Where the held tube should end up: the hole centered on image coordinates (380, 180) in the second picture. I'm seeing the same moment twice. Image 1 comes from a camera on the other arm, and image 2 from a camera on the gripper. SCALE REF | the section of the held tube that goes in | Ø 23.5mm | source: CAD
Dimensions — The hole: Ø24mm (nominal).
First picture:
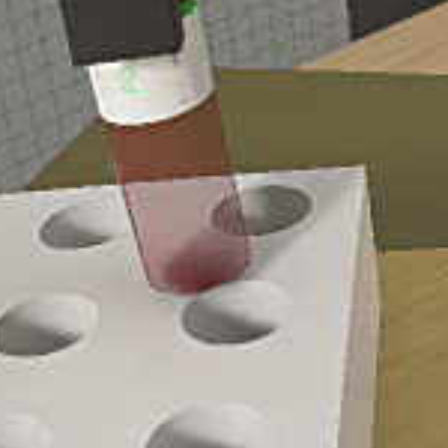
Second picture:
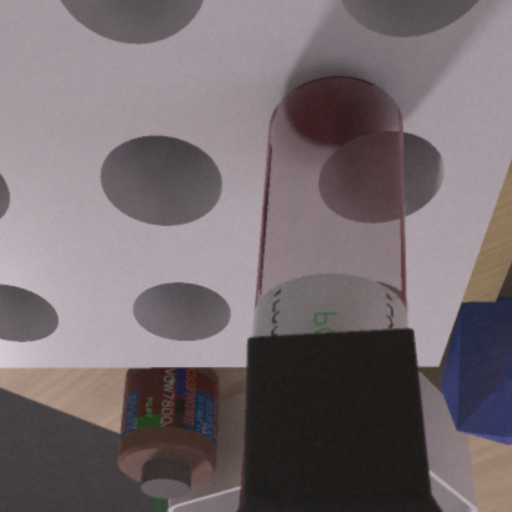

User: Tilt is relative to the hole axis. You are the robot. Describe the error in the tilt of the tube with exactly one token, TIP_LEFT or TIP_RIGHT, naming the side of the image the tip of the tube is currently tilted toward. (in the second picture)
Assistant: TIP_RIGHT

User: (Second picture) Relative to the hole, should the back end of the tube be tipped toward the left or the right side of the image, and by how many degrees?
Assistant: Toward the right side, 3 degrees

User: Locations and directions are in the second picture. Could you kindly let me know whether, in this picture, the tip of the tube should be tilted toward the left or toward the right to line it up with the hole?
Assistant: The tip should be tilted toward the left.

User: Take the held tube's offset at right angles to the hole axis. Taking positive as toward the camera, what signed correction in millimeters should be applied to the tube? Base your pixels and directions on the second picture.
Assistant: -16 mm

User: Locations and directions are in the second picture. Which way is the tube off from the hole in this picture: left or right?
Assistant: left

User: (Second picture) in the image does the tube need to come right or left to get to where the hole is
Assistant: right

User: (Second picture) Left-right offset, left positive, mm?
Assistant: 8 mm
